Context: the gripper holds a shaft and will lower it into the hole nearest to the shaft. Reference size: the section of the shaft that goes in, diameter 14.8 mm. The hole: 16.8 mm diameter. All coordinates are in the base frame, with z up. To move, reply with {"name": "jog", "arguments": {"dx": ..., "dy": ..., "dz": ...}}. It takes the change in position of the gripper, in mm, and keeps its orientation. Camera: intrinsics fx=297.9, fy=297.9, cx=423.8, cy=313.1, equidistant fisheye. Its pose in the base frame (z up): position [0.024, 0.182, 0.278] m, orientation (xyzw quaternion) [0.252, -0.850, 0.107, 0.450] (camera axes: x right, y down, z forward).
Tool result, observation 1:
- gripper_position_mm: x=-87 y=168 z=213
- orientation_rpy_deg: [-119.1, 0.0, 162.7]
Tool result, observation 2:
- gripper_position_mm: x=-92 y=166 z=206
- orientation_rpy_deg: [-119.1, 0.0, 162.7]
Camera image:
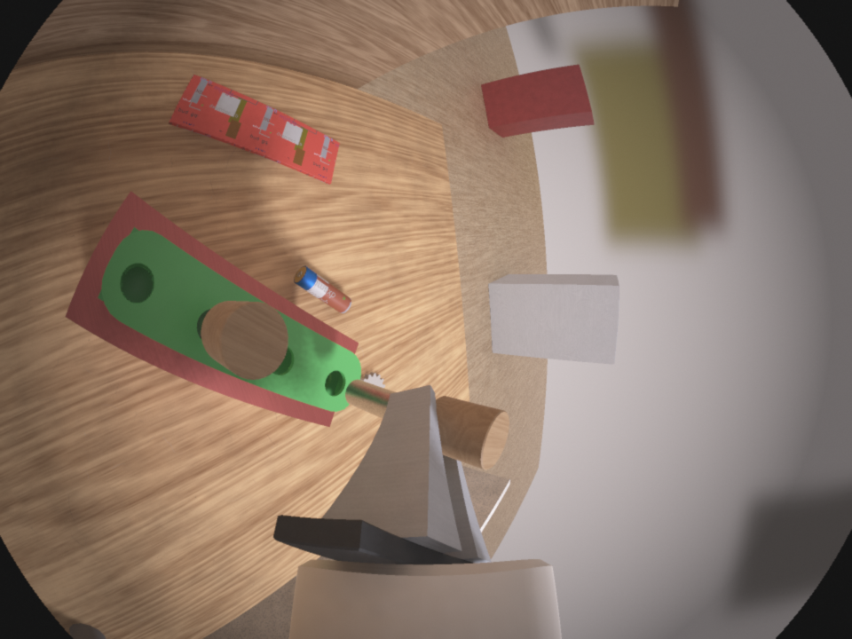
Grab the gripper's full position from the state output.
x=-92 y=166 z=206

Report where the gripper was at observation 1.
x=-87 y=168 z=213
